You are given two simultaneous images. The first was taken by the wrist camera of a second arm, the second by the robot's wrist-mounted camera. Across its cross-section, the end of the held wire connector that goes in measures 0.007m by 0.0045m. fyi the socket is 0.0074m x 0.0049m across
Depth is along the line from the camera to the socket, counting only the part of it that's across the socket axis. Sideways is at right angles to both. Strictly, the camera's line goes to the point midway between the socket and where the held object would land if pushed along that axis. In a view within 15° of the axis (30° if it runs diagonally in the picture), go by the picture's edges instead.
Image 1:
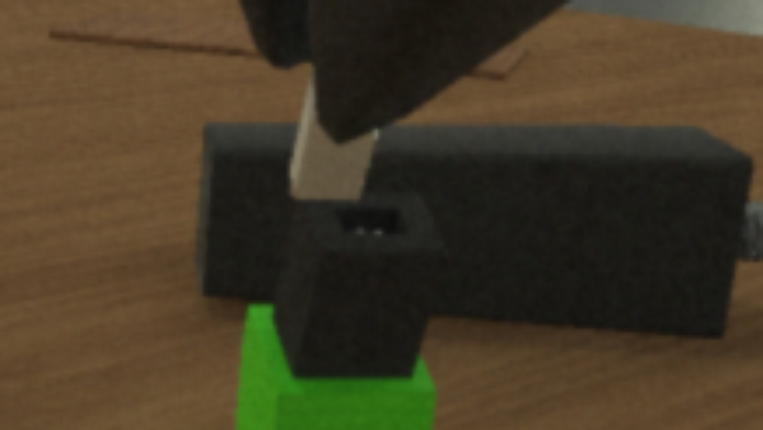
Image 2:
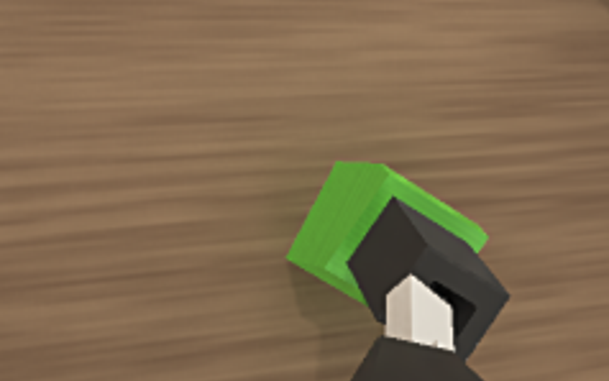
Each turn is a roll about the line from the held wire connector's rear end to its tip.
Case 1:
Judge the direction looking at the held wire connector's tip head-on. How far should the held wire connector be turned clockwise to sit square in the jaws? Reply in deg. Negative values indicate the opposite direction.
30
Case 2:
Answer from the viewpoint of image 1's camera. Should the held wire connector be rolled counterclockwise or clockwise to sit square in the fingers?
Counterclockwise
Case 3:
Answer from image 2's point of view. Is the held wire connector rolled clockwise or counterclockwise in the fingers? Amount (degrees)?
Clockwise, 30 degrees
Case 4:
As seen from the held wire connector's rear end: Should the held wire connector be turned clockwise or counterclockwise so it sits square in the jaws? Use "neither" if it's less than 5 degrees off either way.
Counterclockwise
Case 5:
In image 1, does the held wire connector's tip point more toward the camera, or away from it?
Away
